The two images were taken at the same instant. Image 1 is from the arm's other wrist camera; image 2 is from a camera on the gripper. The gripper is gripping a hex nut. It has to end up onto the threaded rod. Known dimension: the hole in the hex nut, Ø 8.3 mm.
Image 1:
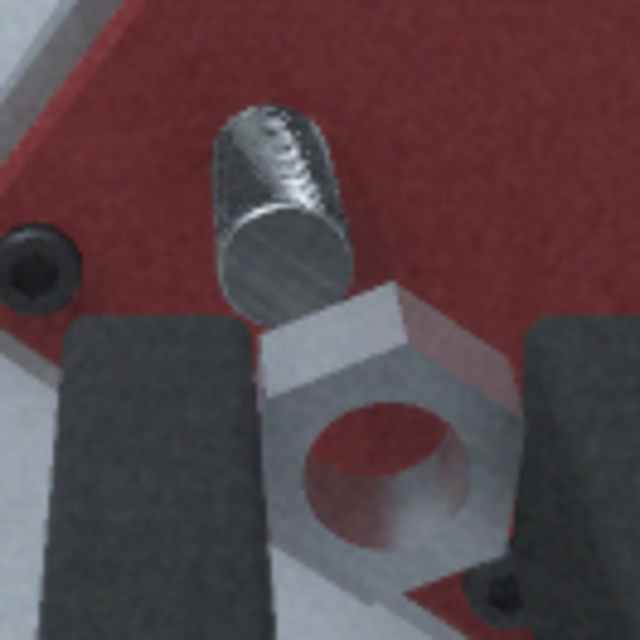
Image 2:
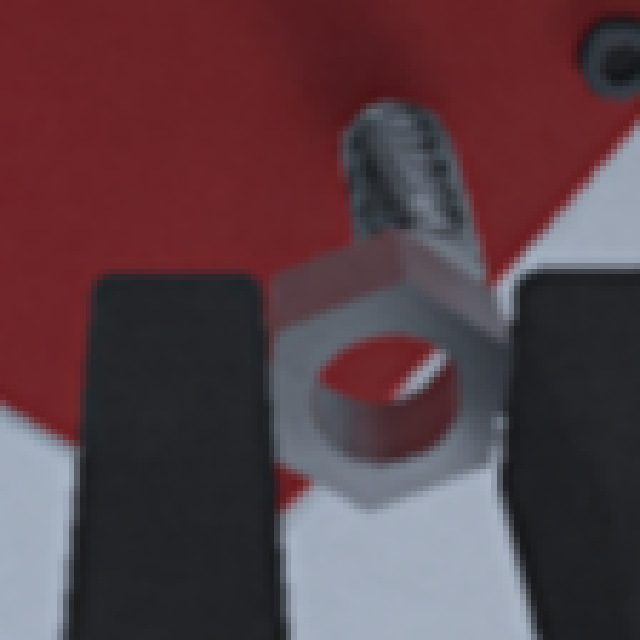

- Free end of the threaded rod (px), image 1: (285,268)
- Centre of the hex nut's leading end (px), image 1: (374,407)
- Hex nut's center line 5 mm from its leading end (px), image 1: (383,457)
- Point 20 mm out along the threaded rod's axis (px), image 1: (309,429)
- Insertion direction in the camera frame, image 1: [0.01, -0.23, 0.97]
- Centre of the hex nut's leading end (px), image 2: (376,339)
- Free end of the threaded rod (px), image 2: (423,284)
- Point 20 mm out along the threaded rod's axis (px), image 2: (460,475)
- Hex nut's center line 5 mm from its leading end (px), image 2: (384,383)
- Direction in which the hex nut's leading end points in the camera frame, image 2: [0.01, -0.29, 0.96]
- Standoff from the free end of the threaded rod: 11.1 mm
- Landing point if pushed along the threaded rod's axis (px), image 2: (361,241)
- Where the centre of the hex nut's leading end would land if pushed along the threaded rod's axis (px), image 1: (355,319)
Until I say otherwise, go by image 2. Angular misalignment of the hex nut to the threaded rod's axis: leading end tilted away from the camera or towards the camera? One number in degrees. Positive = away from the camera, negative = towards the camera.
3.6
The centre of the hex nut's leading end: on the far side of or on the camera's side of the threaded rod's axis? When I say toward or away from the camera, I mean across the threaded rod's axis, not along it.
Camera's side
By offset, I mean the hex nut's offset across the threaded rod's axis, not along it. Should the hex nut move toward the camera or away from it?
away
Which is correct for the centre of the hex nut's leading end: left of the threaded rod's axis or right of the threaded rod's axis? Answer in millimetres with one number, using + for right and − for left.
-3.3
